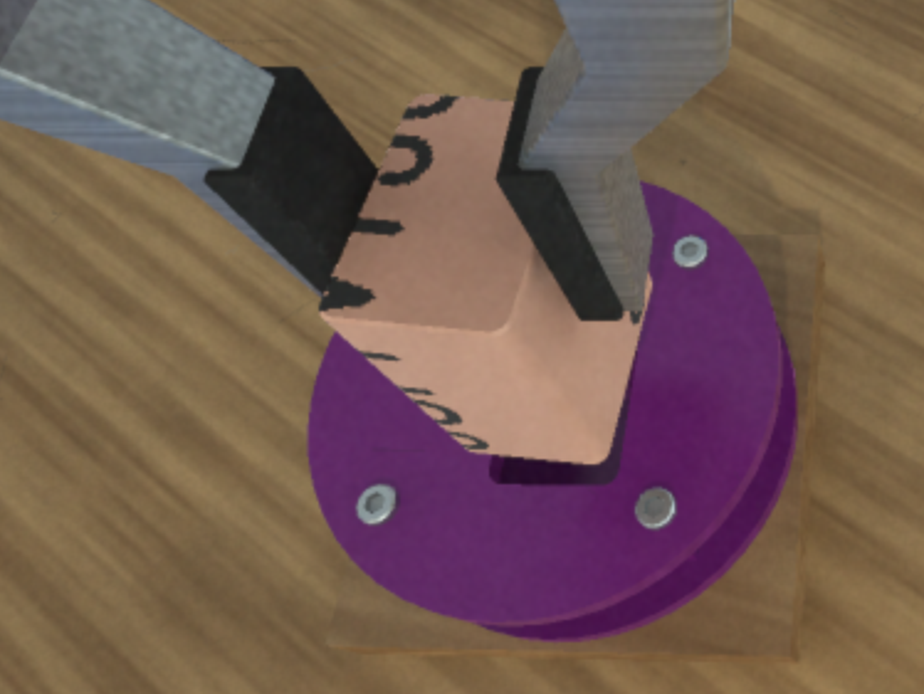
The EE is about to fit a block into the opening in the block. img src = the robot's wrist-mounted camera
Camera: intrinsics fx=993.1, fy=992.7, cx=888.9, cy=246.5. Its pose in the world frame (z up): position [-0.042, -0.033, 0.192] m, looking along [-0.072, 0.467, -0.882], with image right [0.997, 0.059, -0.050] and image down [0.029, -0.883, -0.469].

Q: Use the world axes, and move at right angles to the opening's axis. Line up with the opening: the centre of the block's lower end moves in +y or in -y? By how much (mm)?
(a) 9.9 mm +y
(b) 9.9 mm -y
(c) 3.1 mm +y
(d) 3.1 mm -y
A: c
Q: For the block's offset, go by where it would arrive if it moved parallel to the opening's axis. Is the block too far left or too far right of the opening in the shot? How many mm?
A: Right, 7.9 mm
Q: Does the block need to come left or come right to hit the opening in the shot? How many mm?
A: Left, 7.9 mm
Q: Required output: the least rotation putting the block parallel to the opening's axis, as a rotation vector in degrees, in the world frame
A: [3, -3, 0]
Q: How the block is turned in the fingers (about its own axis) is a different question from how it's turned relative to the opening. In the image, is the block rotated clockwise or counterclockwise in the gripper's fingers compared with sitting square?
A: clockwise
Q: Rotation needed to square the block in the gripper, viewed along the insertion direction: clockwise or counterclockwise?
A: Counterclockwise
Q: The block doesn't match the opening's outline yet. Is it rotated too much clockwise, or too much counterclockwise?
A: It's rotated too much clockwise.
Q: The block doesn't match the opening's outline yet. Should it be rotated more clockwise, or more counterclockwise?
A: It should be rotated more counterclockwise.
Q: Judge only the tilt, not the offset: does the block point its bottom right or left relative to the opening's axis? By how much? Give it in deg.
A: Left, 3°
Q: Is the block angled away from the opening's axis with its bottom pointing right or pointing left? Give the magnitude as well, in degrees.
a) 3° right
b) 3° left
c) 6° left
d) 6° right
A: b
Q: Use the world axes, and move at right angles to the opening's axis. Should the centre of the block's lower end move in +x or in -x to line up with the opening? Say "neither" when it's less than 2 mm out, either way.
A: -x
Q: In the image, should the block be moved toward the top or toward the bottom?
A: Top
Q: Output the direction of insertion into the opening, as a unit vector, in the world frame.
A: [0.00, 0.00, -1.00]
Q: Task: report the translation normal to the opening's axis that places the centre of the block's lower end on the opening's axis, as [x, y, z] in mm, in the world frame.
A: [-8.1, 3.1, 0.0]
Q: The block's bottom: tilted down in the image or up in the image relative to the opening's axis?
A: Down
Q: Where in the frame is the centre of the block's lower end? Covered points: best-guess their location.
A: (562, 359)
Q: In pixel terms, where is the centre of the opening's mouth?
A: (567, 393)
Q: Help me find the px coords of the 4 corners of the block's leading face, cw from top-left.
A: (524, 266), (652, 277), (604, 463), (463, 449)
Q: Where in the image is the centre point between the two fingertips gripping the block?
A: (497, 270)
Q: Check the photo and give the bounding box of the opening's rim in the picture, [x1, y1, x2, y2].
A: [485, 309, 643, 485]
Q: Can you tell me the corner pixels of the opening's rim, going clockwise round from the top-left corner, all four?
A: (523, 309), (643, 310), (616, 485), (485, 484)
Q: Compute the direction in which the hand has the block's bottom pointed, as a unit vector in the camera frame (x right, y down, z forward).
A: [0.00, 0.51, 0.86]
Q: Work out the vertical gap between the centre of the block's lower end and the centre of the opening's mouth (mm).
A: 23.9 mm
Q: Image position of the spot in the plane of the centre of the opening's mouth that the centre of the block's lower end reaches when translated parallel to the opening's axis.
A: (612, 413)
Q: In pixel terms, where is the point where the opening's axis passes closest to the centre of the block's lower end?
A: (512, 337)
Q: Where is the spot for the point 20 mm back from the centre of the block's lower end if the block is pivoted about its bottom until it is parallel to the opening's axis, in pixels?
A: (507, 299)
